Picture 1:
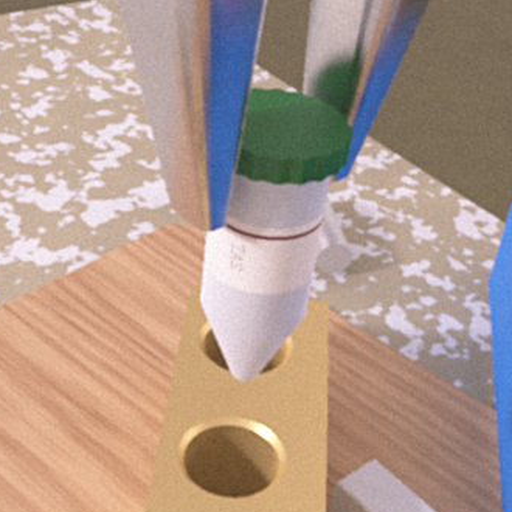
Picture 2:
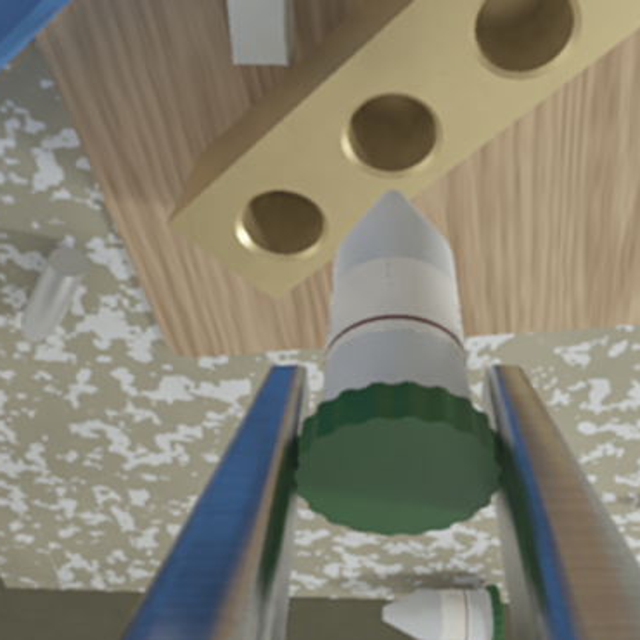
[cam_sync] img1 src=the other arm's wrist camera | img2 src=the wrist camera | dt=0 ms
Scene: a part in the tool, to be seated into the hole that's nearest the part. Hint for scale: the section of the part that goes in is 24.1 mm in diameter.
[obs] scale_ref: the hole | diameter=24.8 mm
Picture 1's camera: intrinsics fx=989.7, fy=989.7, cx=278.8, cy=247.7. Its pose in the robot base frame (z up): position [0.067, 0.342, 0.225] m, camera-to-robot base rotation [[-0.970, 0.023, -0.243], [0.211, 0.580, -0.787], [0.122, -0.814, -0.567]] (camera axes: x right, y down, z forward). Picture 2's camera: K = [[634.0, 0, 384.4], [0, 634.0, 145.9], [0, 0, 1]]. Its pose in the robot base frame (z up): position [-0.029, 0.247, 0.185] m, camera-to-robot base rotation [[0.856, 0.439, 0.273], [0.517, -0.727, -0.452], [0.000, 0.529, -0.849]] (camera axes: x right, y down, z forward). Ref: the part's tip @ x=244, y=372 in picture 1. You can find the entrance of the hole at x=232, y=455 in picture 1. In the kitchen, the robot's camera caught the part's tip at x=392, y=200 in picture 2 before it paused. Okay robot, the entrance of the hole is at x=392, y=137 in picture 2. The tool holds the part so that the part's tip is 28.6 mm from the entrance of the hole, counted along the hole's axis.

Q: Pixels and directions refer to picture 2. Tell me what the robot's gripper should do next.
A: It's lined up and straight, so push it straight in.
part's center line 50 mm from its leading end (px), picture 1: x=268, y=195
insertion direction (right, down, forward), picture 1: [-0.12, 0.81, 0.57]
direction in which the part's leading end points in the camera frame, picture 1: [-0.12, 0.81, 0.57]
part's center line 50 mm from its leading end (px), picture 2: x=395, y=379
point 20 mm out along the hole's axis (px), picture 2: x=392, y=179
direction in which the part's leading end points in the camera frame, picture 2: [0.00, -0.53, 0.85]
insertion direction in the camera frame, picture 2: [0.00, -0.53, 0.85]
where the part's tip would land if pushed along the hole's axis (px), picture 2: x=391, y=137
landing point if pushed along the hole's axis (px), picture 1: x=232, y=456
